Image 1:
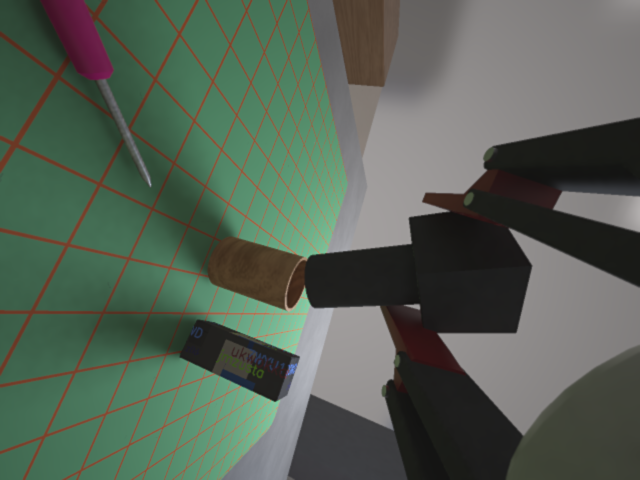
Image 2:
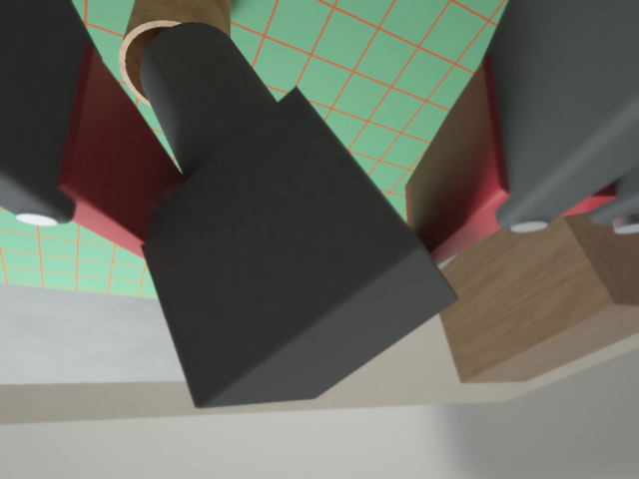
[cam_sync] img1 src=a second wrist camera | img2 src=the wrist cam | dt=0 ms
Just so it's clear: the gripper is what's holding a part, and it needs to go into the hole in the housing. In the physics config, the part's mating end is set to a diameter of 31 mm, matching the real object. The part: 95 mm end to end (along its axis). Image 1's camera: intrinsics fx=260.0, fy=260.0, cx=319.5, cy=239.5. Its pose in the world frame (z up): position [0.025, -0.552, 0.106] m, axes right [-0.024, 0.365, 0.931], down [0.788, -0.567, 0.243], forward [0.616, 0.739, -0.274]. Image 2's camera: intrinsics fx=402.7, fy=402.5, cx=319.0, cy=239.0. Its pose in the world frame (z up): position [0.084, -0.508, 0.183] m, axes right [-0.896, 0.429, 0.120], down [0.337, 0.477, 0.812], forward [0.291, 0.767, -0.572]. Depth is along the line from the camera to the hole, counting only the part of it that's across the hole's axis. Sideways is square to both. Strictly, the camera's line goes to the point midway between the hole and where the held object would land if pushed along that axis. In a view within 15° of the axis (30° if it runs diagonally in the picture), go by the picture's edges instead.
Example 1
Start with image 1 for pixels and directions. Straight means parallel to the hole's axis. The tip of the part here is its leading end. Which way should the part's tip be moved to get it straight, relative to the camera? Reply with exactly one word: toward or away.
toward

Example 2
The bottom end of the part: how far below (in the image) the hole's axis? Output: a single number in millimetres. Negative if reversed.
-4.7

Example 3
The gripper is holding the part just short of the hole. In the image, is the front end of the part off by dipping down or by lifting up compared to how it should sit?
down

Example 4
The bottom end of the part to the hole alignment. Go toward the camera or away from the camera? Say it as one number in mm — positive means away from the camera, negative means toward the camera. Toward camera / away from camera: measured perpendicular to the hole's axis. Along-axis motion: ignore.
9.8
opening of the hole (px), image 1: (297, 284)
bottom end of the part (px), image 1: (314, 281)
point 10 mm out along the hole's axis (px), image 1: (312, 288)
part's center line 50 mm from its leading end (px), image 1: (404, 274)
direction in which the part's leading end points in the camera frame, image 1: [-0.94, 0.12, 0.32]
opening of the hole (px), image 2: (176, 73)
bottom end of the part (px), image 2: (194, 74)
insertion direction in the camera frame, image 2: [-0.12, -0.81, 0.57]
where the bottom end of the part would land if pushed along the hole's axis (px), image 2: (196, 52)
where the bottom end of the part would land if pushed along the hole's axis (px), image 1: (295, 275)
